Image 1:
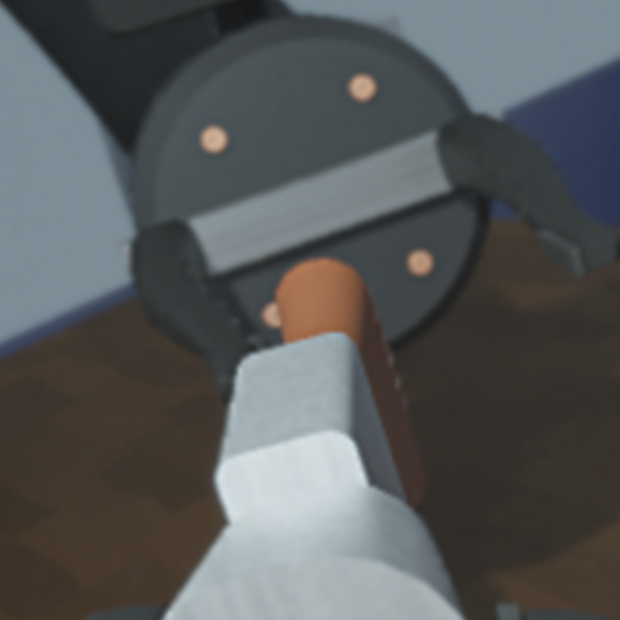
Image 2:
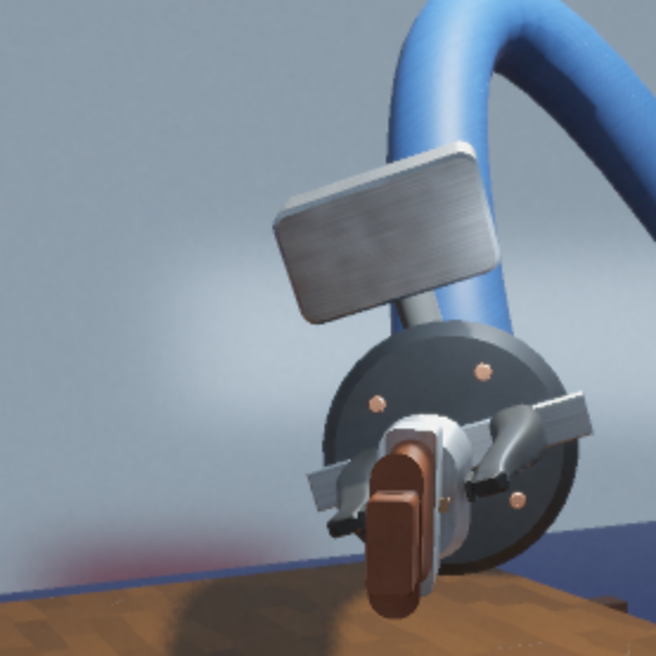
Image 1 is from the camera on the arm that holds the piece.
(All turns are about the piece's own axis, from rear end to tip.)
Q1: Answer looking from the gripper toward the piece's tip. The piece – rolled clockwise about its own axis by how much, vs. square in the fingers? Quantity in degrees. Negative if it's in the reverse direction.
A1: -17
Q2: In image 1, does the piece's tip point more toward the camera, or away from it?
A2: away
